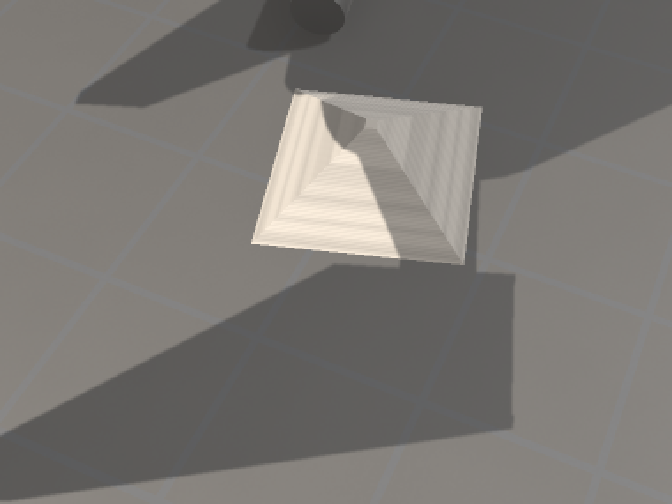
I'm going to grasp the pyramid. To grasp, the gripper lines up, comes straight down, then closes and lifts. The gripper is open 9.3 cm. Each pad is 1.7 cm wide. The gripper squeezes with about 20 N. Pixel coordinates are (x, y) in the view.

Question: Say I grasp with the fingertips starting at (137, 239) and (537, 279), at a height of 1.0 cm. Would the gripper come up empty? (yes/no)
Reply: yes
